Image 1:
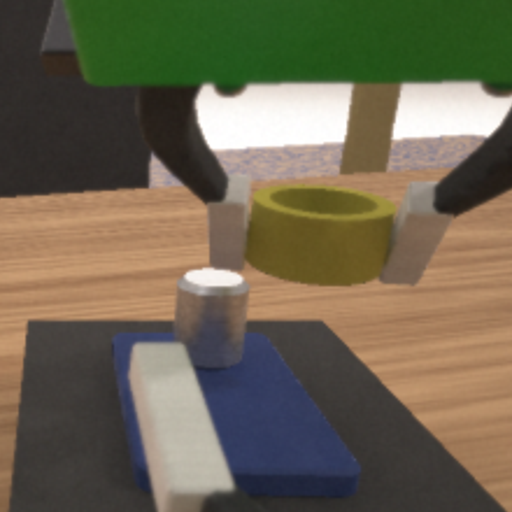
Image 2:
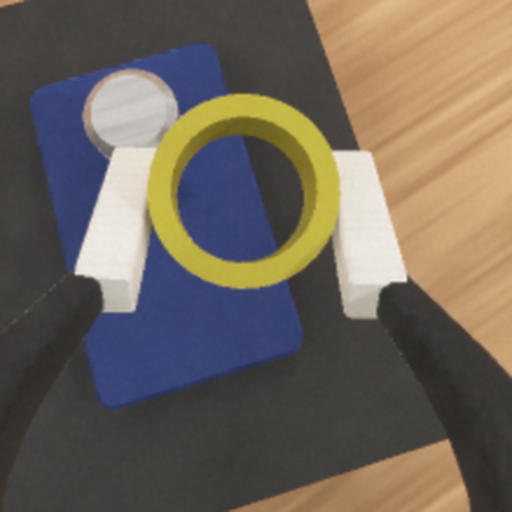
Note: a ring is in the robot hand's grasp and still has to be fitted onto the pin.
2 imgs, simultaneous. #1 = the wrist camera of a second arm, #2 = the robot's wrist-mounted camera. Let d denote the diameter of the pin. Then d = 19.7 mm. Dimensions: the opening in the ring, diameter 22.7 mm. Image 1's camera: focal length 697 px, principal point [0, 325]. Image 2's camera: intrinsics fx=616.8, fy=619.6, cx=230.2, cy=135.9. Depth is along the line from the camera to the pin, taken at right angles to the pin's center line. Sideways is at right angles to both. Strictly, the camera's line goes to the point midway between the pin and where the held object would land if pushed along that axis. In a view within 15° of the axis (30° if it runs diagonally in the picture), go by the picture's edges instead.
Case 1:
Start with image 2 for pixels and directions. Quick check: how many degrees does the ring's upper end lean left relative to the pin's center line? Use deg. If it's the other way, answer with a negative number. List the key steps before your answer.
Lower end at [240, 197]
10 mm back along its center line: [242, 191]
If it were straight, that would be at [240, 188]
The difference has a component of 2.3 px right
At about 6.14 px/mm, that's 2.3 / 6.14 = 0.4 mm
Its upper end leans asin(0.4 / 10) = 2° that way, so its lower end points left
So: -2
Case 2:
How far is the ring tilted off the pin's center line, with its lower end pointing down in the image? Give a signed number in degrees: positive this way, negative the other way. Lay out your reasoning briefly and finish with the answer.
Lower end at [240, 197]
10 mm back along its center line: [242, 191]
If it were straight, that would be at [240, 188]
The difference has a component of 3.2 px down in the image
At about 6.12 px/mm, that's 3.2 / 6.12 = 0.5 mm
Its upper end leans asin(0.5 / 10) = 3° that way, so its lower end points up in the image
So: -3
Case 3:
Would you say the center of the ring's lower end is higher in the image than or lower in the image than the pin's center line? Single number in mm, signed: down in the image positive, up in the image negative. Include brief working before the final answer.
Lower end at [240, 197], pin at [128, 111]
Gap along the axis ≈ 11.8 mm
Pushed straight on, it lands at [240, 206]
Its miss has a component of 95.3 px down in the image
Scale that way ≈ 4.89 px/mm
Offset = 95.3 / 4.89 = 19.5 mm
So: 19.5
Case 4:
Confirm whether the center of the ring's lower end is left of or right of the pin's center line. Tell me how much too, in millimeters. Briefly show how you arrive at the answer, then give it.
Lower end at [240, 197], pin at [128, 111]
Gap along the axis ≈ 11.8 mm
Pushed straight on, it lands at [240, 206]
Its miss has a component of 113.6 px right
Scale that way ≈ 4.96 px/mm
Offset = 113.6 / 4.96 = 22.9 mm
So: Right, 22.9 mm
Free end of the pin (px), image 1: [213, 277]
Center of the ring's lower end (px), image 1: [310, 262]
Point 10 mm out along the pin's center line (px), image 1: [216, 242]
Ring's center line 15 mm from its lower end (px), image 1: [322, 200]
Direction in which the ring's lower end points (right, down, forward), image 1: [0.01, 0.90, 0.43]
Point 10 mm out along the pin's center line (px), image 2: [119, 96]
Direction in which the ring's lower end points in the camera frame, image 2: [-0.02, 0.19, 0.98]
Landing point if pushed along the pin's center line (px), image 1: [303, 309]
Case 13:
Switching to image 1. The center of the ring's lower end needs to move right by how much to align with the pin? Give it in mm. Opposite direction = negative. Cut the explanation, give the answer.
-22.9
